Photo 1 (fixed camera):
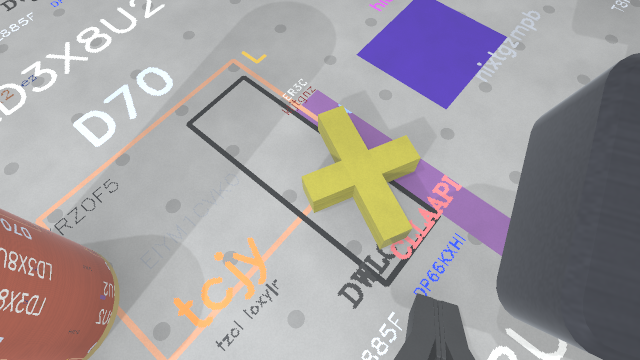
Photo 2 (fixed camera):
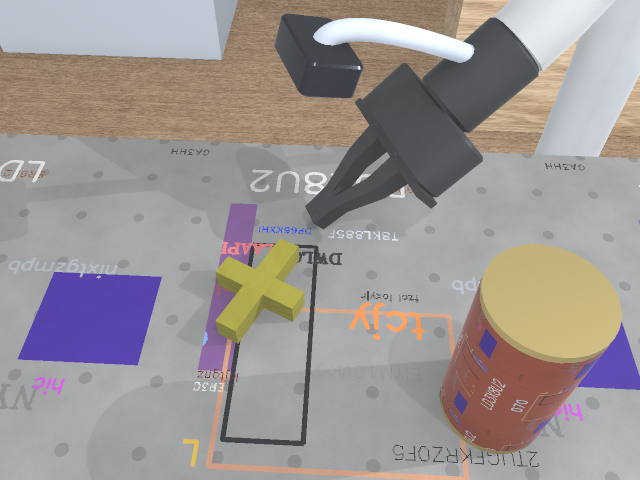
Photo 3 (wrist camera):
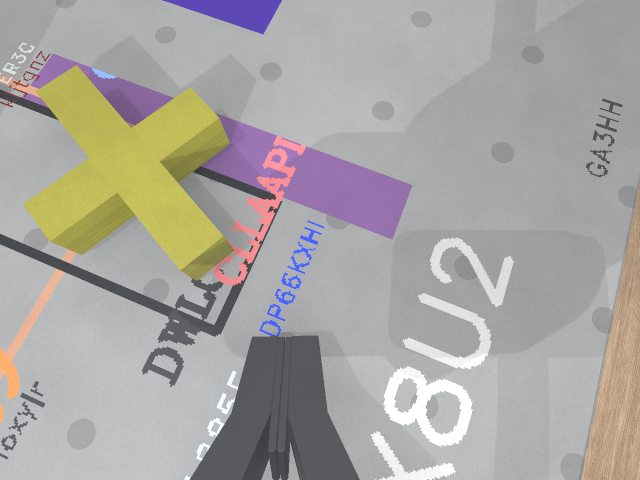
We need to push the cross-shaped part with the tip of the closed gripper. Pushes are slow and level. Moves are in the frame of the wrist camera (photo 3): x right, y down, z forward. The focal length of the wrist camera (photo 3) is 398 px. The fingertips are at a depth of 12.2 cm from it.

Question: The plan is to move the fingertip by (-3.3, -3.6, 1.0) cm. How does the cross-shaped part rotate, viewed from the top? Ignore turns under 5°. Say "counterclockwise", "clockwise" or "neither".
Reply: neither
